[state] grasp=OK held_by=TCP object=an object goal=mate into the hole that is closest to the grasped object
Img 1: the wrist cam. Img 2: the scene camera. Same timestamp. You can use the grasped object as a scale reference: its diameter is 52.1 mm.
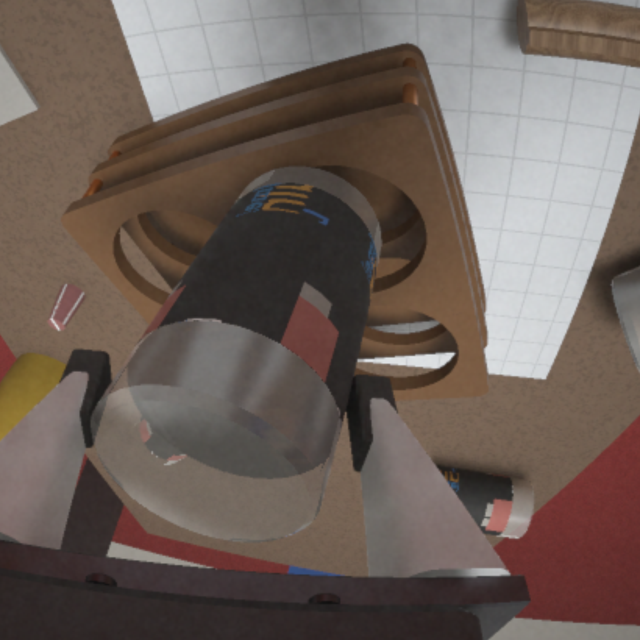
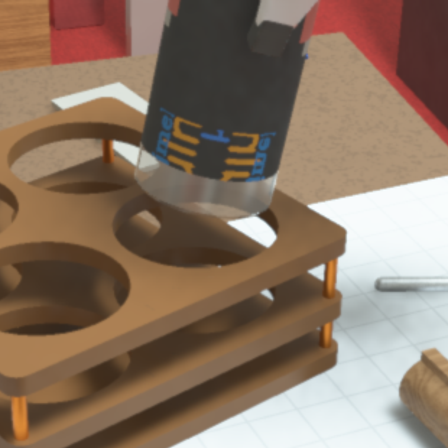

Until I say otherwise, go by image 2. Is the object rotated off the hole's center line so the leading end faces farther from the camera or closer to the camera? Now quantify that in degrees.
Closer, 7 deg

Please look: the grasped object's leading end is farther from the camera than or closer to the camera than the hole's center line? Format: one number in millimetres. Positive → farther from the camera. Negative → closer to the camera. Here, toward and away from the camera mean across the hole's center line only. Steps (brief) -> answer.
Image 2: leading end at (201, 191), hole at (195, 224)
Image 1: leading end at (306, 234), hole at (340, 236)
Let g be the gap along the axis, d the offset away from image 2's camera, and s the offset to the right in image 2
s ≈ 2.2 mm
In image 2 it looks 12.4 mm out along the axis: 0.87 g + 0.5 d = 12.4
In image 1 it looks -11.6 mm across the axis (right is positive): -0.97 d + 0.23 s = -11.6
Solving: g = 7.1 mm, d = 12.5 mm
So: 12.5

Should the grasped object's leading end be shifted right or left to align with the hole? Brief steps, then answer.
Leading end at (201, 191), hole at (195, 224)
Gap along the axis ≈ 7.2 mm
Pushed straight in, it lands at (201, 208)
Its miss has a component of 6.0 px right
Scale that way ≈ 2.67 px/mm
Offset = 6.0 / 2.67 = 2.2 mm
So: Left

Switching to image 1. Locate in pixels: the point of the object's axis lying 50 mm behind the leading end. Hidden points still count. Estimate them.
(267, 322)

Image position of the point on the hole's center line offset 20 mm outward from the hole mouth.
(333, 276)

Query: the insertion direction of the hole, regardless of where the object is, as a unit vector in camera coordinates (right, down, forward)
[0.24, -0.82, 0.51]

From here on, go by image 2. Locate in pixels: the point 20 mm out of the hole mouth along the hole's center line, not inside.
(196, 176)

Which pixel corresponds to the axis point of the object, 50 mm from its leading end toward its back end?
(229, 63)

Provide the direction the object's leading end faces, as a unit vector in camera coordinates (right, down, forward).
[-0.20, 0.85, 0.49]

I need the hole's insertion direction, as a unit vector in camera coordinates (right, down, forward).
[-0.01, 0.80, 0.60]

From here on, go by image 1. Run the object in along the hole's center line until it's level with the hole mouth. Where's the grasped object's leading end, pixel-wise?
(309, 220)
